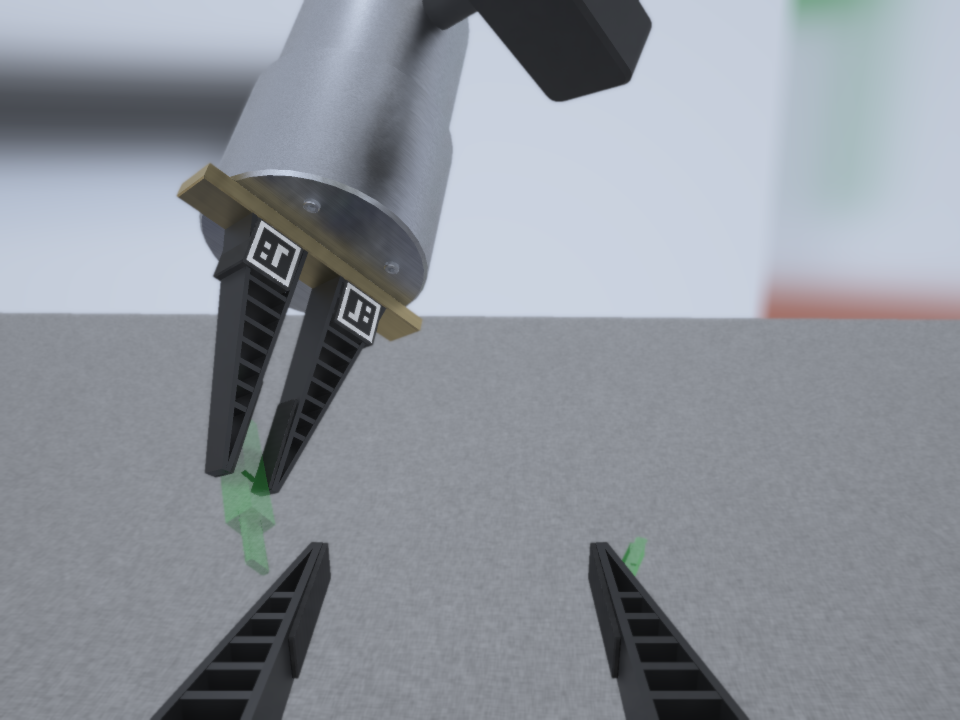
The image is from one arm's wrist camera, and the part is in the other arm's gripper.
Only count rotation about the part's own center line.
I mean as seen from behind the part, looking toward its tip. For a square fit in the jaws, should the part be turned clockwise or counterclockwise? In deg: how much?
clockwise, 16°
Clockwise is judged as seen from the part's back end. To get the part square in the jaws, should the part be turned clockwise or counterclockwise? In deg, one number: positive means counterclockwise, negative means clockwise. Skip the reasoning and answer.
-16
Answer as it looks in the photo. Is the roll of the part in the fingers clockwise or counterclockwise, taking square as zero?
clockwise
